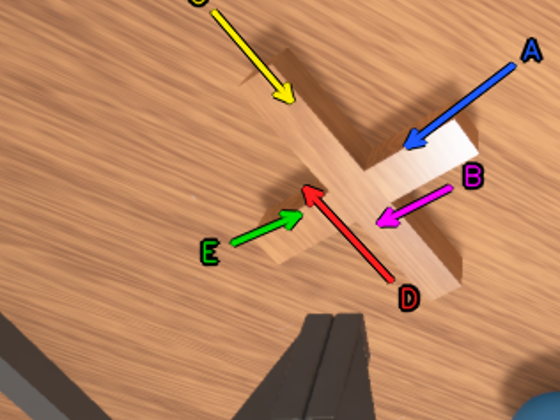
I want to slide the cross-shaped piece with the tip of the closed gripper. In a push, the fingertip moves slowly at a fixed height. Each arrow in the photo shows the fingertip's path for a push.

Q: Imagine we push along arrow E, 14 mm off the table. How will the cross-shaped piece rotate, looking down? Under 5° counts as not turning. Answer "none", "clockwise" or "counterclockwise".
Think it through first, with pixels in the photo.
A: The push goes from (233, 242) to (298, 214).
In the photo, it goes mostly right.
The center of mass is at (364, 184).
The push's line passes through the center of mass.
Pushing right, through the center of mass, slides it with almost no turn.
Answer: none
